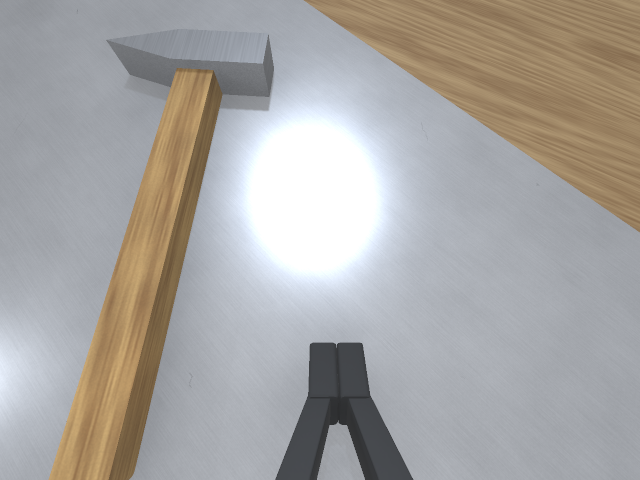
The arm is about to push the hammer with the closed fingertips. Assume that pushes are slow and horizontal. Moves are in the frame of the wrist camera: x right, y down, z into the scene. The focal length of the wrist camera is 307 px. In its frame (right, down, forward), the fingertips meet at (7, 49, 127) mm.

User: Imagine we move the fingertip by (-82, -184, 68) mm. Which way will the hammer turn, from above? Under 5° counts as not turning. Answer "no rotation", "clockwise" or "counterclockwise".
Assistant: counterclockwise

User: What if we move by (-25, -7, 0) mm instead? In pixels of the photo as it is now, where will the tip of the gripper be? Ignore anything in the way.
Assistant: (276, 339)

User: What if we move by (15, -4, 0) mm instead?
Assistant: (371, 348)

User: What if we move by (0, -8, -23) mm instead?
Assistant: (339, 360)
